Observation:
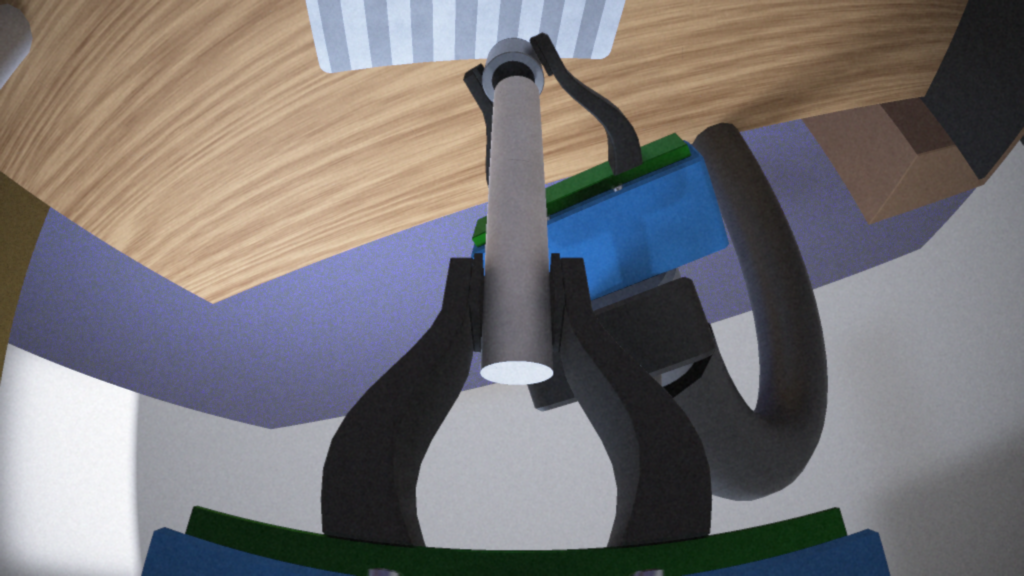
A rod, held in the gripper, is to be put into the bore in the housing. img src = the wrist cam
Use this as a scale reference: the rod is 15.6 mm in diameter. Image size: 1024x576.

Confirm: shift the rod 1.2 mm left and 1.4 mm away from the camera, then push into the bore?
Not yet. That move goes the wrong way. Swing the rod's tail end 17° toward the camera, pivoting on its leading end. Shift the rod 1.2 mm left and 1.4 mm toward the camera. Then guide it straight in.
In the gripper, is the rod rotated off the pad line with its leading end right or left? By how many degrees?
0°
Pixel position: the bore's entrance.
(513, 81)
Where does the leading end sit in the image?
(516, 94)
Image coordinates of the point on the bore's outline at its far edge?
(513, 100)
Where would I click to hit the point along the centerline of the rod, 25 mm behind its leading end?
(516, 140)
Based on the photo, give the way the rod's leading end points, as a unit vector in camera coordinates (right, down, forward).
[0.01, -0.87, 0.50]
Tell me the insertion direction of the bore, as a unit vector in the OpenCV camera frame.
[0.01, -0.68, 0.73]
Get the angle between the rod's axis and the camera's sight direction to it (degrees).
35
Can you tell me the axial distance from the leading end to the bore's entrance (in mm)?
12.5
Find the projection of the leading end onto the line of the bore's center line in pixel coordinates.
(513, 90)
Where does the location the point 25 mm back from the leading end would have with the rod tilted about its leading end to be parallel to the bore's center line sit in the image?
(516, 120)
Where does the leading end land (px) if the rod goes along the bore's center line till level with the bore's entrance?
(516, 84)
